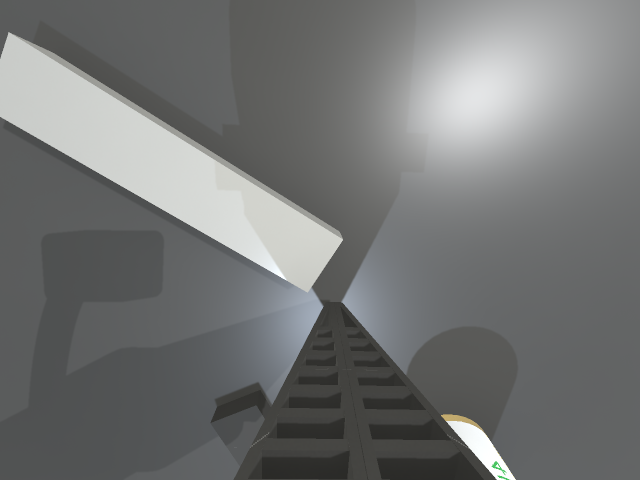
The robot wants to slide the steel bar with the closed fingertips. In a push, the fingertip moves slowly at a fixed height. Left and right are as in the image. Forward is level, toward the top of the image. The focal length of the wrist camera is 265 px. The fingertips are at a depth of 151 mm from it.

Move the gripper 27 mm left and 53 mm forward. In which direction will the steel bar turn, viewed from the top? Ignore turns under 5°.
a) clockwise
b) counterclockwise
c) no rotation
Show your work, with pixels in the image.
The push goes from (333, 313) to (282, 221).
In the image, it goes mostly up.
The center of mass is at (186, 178).
The push's line passes right of the center of mass.
Pushing up, right of the center of mass, turns it counterclockwise.
Answer: b
